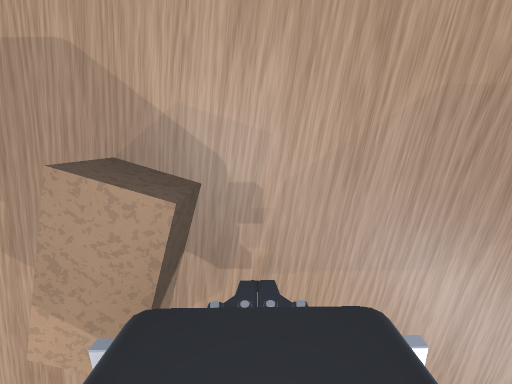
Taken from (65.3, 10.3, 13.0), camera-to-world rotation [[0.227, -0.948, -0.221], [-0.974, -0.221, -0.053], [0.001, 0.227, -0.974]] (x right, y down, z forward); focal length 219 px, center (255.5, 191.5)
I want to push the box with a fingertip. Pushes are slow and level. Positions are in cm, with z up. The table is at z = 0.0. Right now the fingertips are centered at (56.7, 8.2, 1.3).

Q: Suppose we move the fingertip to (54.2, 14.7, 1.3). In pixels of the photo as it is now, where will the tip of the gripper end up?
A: (145, 302)

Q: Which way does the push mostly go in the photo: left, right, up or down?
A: left

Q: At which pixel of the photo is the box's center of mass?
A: (122, 262)

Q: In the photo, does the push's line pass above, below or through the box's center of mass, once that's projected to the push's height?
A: Below it

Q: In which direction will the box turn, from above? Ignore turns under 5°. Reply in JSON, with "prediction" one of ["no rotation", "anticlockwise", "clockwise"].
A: {"prediction": "clockwise"}
